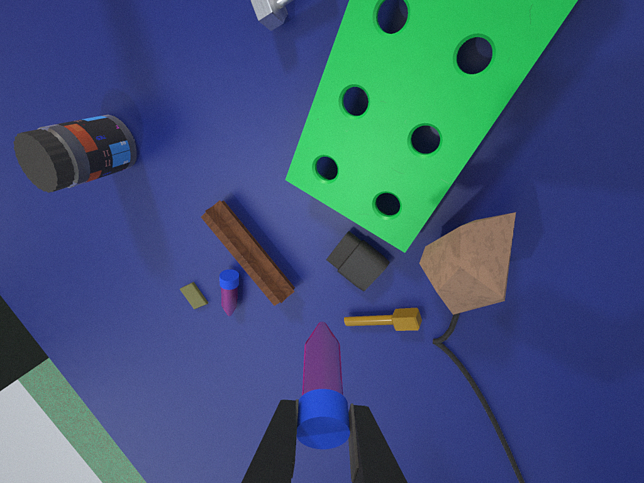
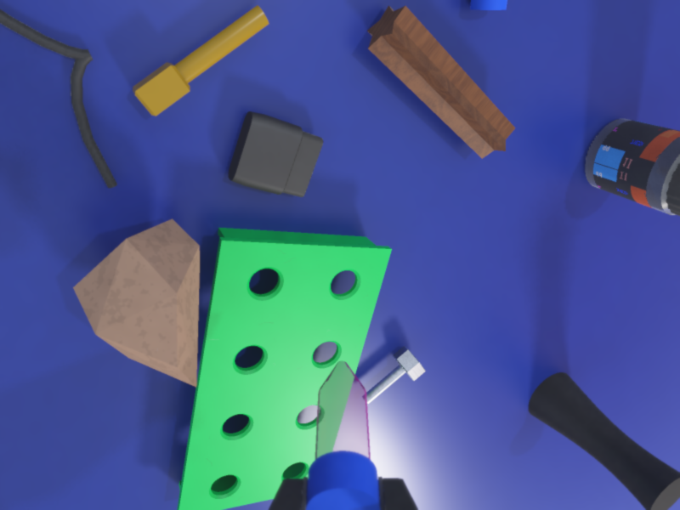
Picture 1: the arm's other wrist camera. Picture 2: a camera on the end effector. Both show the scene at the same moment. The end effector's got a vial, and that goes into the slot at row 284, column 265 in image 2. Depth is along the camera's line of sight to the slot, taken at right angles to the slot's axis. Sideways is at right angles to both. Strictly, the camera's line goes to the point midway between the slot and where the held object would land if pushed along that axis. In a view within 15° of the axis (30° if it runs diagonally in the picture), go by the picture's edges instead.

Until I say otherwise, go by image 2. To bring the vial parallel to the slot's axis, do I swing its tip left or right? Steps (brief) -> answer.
Tip at (342, 365)
30 mm back along its center line: (342, 452)
If it were straight, that would be at (395, 440)
The difference has a component of 50.7 px left
At about 4.26 px/mm, that's 50.7 / 4.26 = 11.9 mm
Its back end leans asin(11.9 / 30) = 23° that way, so its tip points right
Final answer: left
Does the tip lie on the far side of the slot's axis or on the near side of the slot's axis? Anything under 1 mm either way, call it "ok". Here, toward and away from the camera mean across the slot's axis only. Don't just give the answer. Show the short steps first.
Image 2: tip at (342, 365), slot at (265, 284)
Image 1: tip at (322, 324), slot at (386, 205)
Let g be the gap along the axis, d the offset away from image 2's camera, and s the offset to the right in image 2
s ≈ 6.2 mm
In image 2 it looks 31.6 mm out along the axis: 0.56 g + 0.83 d - 0.02 s = 31.6
In image 1 it looks 52.0 mm out along the axis: 0.45 g - 0.62 d + 0.65 s = 52.0
Solving: g = 82.5 mm, d = -17.5 mm
Final answer: near side
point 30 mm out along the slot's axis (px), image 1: (369, 228)
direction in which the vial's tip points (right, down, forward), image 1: [0.00, -0.50, 0.87]
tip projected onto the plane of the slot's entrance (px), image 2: (258, 247)
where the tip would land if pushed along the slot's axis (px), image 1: (382, 234)
